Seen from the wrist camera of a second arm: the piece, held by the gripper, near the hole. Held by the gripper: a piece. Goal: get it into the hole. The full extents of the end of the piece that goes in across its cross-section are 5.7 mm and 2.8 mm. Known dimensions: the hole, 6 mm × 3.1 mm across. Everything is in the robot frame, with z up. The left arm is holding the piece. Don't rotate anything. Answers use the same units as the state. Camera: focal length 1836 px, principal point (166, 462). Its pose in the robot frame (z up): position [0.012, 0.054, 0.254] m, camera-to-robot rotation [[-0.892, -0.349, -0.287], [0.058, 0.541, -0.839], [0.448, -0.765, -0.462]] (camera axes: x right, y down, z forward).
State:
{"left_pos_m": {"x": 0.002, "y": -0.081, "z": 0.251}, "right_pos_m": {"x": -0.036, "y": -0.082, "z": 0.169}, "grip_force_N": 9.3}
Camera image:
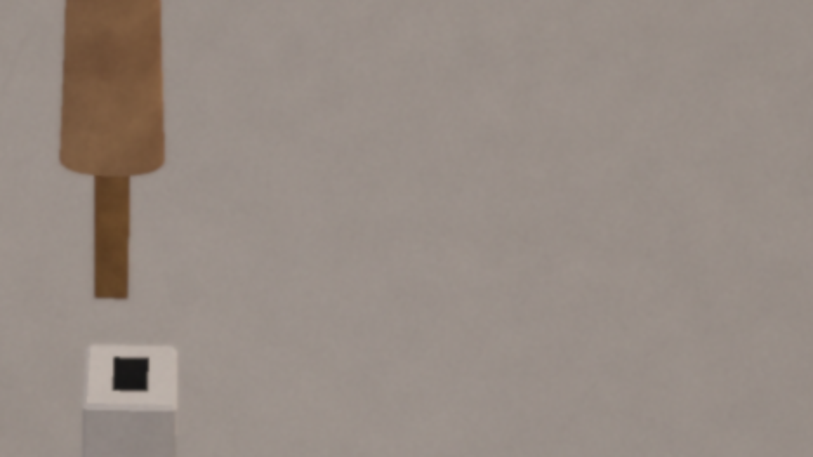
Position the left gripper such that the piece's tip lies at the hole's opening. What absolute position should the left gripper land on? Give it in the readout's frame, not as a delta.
{"x": -0.004, "y": -0.084, "z": 0.242}
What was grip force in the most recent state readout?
9.3 N
